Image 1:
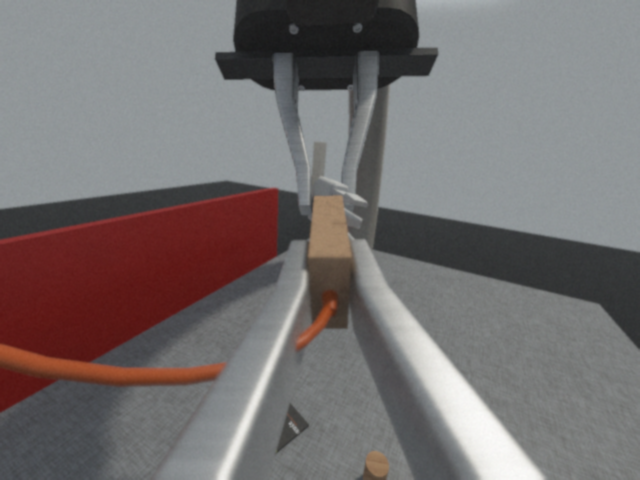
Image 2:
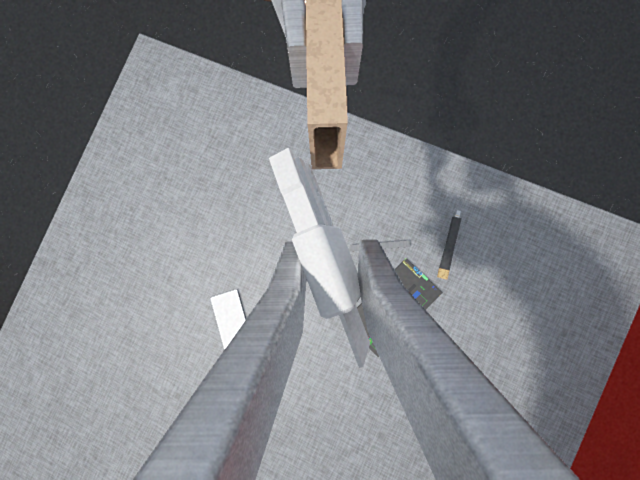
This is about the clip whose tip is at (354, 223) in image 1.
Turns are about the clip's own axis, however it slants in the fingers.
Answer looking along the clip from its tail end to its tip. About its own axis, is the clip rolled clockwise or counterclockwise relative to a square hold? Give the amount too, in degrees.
17° counterclockwise
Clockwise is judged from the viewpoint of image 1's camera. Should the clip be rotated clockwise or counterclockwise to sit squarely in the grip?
counterclockwise
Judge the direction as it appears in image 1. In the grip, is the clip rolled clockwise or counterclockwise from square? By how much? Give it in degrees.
17° clockwise
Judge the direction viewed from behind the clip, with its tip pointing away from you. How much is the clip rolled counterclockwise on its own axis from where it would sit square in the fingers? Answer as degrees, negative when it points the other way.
+17
